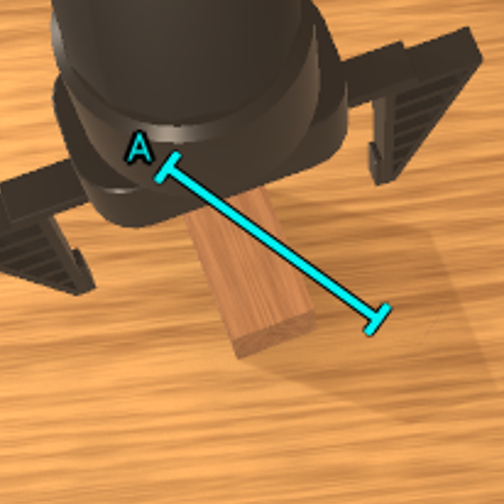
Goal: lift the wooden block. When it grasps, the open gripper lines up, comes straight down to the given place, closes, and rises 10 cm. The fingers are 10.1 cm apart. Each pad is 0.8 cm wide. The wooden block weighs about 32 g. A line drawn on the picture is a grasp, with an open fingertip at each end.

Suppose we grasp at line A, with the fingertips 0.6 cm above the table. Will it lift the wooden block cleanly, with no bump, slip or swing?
No
